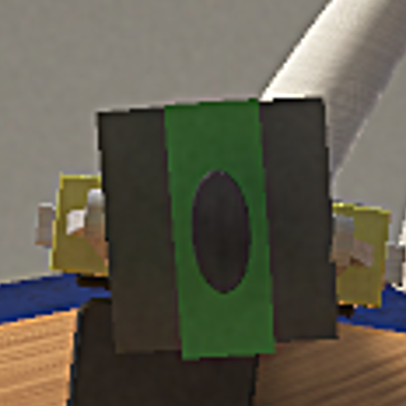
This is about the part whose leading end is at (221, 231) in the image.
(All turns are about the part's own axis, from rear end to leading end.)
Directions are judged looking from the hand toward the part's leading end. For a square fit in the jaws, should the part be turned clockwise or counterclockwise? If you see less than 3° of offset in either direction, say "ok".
counterclockwise

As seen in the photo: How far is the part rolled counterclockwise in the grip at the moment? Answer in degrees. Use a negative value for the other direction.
+10

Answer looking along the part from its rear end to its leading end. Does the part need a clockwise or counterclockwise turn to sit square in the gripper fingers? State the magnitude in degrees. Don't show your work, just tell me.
counterclockwise, 10°

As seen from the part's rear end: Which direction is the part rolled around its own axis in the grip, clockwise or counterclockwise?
clockwise
